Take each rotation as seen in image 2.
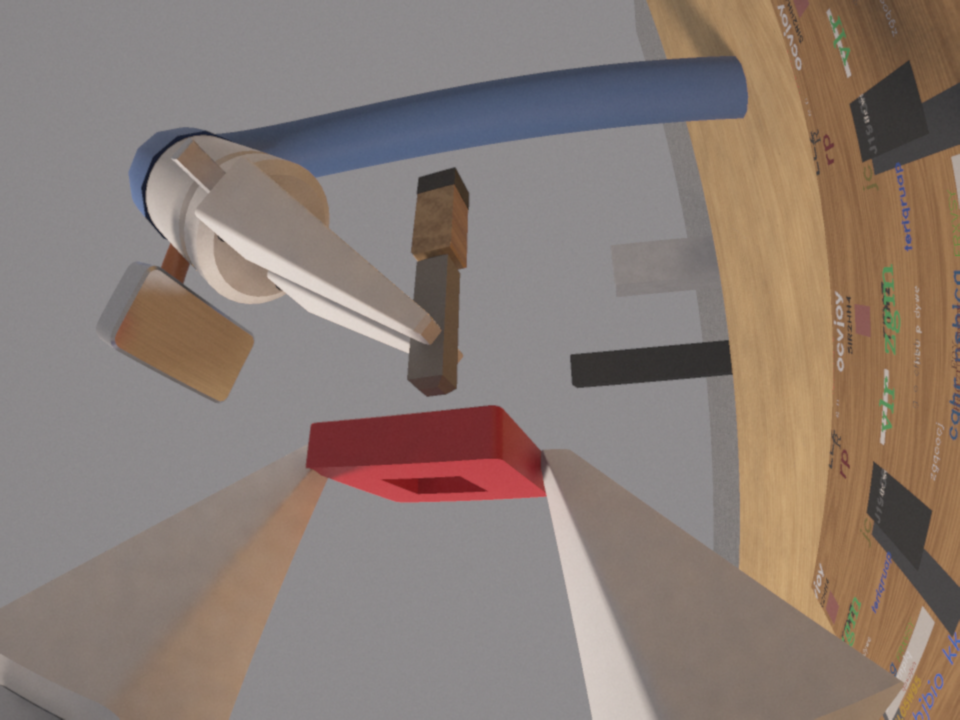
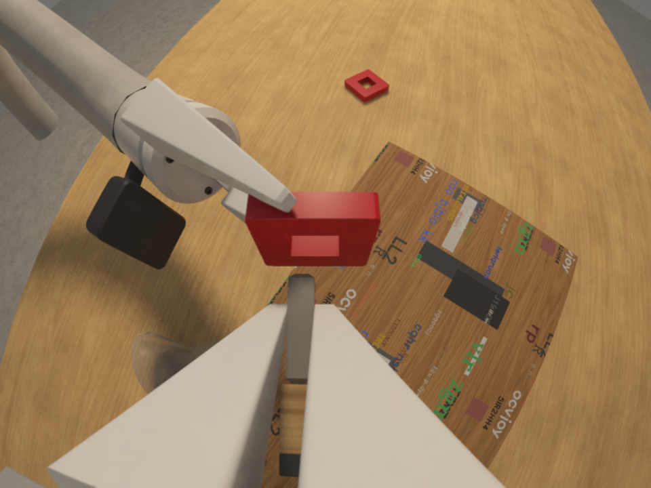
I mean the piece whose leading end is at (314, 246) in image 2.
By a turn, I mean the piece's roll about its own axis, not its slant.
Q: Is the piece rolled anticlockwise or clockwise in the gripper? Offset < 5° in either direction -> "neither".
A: clockwise
